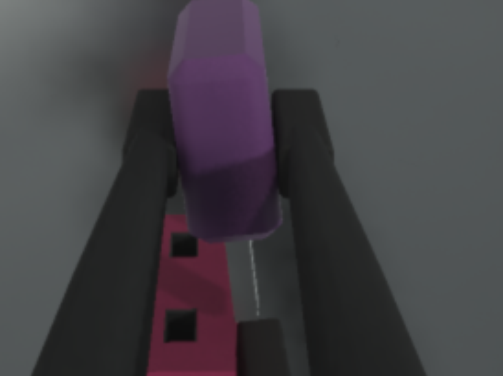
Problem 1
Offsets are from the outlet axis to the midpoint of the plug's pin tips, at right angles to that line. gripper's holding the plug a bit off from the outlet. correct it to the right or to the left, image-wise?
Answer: to the left

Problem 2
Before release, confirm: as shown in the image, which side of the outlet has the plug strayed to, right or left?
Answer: Right

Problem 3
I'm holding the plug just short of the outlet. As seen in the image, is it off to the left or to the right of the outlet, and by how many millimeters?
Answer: To the right, 11.5 mm

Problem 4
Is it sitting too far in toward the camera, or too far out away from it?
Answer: Too far out away from it

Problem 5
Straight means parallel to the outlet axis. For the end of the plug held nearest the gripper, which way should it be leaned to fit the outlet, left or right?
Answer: right

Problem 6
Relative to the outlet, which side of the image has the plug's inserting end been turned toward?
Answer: Right
